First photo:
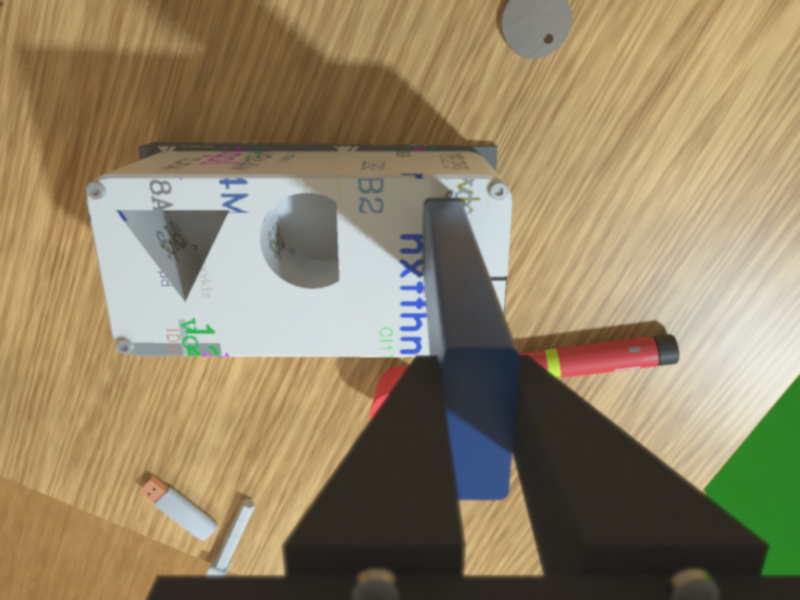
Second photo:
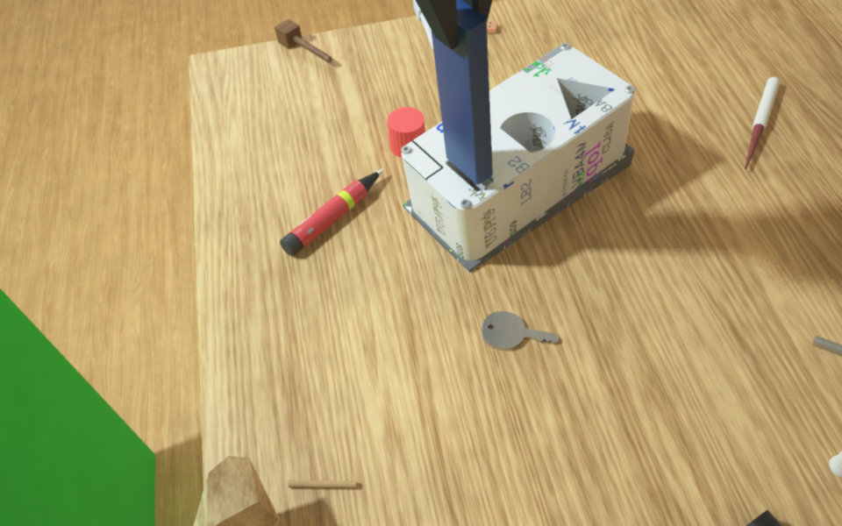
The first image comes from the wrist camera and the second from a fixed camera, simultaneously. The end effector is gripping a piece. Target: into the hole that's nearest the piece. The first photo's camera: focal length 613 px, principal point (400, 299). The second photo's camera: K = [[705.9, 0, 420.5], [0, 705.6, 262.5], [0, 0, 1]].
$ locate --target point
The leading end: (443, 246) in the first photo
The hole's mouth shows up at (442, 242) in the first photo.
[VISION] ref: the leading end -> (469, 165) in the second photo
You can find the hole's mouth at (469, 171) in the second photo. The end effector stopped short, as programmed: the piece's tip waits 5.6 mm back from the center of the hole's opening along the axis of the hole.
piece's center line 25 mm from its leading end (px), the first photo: (447, 268)
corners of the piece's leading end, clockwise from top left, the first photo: (425, 201), (464, 201), (460, 289), (424, 289)
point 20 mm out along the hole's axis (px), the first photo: (446, 258)
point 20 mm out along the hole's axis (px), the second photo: (467, 150)
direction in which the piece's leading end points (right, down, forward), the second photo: [0.11, 0.55, 0.83]
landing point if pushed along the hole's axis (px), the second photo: (469, 171)
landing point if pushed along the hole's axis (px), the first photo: (442, 242)

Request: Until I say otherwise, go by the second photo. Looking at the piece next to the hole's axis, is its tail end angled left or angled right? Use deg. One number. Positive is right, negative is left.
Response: 0
